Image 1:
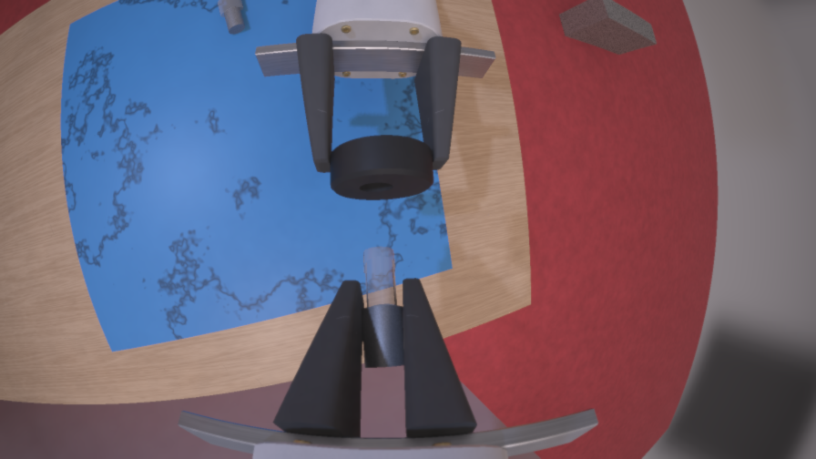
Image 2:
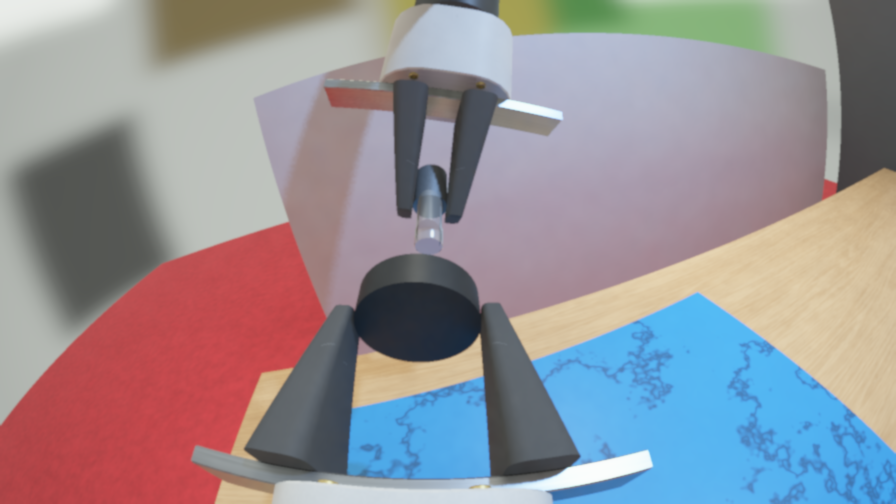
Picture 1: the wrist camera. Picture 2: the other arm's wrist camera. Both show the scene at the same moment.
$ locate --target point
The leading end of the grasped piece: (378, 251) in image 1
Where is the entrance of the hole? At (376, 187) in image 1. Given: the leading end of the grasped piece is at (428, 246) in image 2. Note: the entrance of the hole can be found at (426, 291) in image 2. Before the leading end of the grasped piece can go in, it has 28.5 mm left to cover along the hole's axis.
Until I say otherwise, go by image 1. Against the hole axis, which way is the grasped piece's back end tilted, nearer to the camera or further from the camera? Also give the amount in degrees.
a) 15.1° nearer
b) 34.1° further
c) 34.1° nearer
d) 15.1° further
a
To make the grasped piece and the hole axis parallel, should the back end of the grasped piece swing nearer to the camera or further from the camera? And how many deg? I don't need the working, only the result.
15.1° further
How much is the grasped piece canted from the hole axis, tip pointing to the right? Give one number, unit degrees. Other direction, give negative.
0.0
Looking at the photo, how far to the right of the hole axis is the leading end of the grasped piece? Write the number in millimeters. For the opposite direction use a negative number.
-0.4
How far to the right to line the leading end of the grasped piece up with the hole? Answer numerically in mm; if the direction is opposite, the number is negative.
0.4
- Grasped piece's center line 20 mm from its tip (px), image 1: (381, 297)
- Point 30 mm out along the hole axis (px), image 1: (379, 255)
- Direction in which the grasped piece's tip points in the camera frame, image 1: [-0.09, -0.92, 0.38]
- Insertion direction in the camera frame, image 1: [-0.07, -0.99, 0.13]
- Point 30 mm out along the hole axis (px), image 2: (427, 245)
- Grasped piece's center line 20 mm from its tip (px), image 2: (429, 214)
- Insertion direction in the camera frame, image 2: [0.02, 0.63, -0.78]
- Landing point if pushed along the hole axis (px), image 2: (427, 291)
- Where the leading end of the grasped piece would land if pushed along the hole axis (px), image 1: (375, 187)
